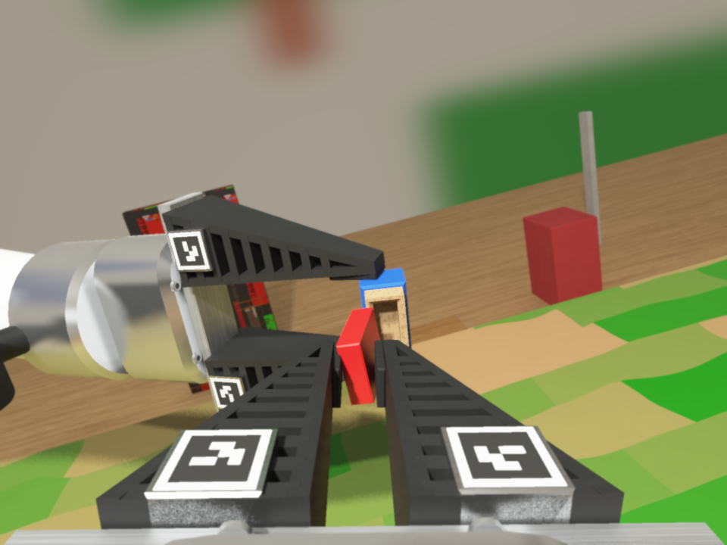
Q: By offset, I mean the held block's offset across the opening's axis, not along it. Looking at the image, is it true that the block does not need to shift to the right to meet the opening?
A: No
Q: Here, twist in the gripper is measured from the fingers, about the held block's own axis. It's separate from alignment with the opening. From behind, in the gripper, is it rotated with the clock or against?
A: against
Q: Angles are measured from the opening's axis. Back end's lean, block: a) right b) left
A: b
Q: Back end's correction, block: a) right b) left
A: a
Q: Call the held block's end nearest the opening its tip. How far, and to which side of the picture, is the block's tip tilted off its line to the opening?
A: 9.9° to the right
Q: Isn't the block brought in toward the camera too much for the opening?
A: Yes
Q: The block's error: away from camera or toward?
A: Toward the camera.
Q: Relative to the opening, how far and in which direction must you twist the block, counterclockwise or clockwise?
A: Twist it 6.3° clockwise.
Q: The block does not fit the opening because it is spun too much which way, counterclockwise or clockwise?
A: counterclockwise
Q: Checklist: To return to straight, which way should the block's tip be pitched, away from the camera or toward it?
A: The tip should be pitched 2.6° toward the camera.
